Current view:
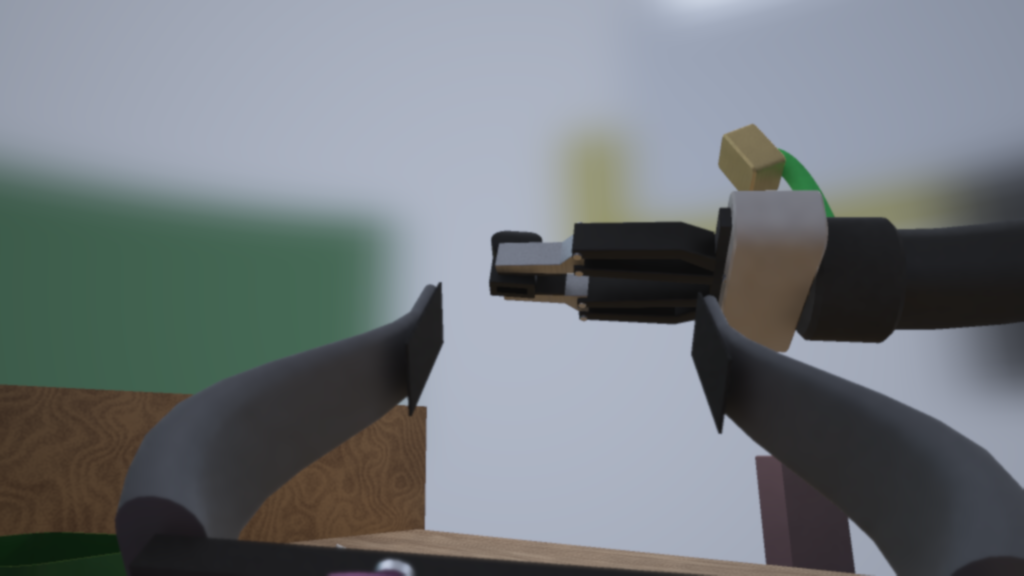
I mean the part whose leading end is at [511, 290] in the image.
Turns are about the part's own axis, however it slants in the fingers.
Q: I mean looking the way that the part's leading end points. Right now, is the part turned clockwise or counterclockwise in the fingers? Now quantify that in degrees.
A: 6° counterclockwise
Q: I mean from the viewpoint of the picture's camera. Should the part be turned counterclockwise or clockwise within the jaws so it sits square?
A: Counterclockwise
